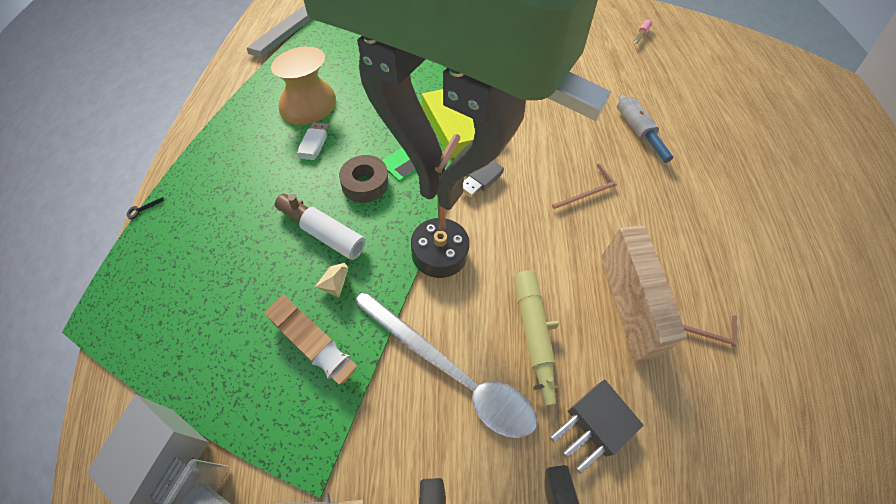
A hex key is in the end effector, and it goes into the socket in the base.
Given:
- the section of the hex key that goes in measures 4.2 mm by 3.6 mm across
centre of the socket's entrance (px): (440, 236)
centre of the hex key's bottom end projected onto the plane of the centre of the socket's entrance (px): (441, 238)
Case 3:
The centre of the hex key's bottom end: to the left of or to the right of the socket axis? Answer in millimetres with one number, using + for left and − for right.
-0.6
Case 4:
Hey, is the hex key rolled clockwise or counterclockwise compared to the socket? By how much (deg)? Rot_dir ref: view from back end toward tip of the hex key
Can't tell exactly from this view: probably between 19 deg clockwise and 22 deg counterclockwise. A closer look or another angle would help.
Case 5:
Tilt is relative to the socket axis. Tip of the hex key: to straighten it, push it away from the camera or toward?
Toward
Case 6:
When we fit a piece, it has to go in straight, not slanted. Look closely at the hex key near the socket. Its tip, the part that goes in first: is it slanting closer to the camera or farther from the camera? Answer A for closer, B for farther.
B
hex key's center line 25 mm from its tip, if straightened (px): (443, 203)
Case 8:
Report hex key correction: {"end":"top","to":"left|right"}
{"end":"top","to":"right"}
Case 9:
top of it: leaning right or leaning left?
left
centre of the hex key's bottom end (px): (442, 228)
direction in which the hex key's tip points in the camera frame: [0.00, 0.44, 0.90]
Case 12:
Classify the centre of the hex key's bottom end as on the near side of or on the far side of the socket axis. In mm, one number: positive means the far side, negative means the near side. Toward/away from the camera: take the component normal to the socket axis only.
-1.5
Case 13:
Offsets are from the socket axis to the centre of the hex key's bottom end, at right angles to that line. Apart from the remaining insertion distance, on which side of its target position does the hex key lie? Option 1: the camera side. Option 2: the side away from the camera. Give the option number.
1
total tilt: 5 deg
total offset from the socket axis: 1.6 mm
